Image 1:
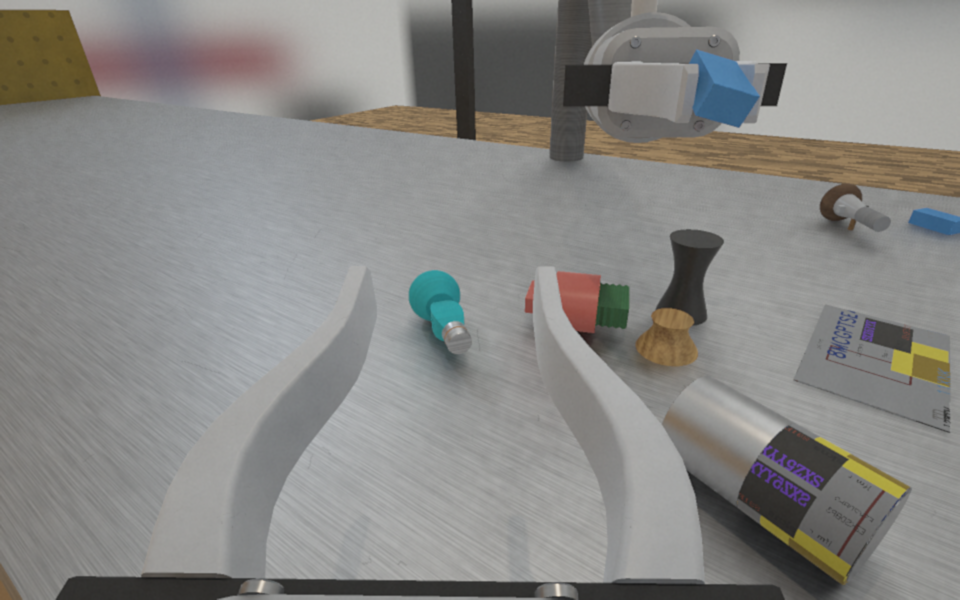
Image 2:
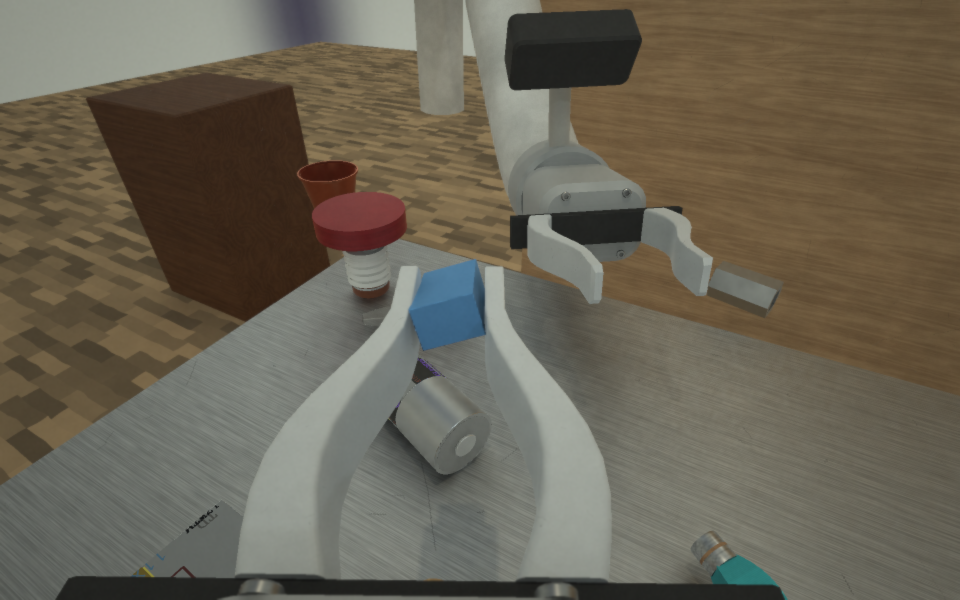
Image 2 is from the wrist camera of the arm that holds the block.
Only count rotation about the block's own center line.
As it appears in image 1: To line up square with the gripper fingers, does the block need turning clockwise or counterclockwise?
Counterclockwise

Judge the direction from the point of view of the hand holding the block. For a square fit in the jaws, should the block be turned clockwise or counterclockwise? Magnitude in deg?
Clockwise, 16°

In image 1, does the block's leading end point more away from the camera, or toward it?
Toward
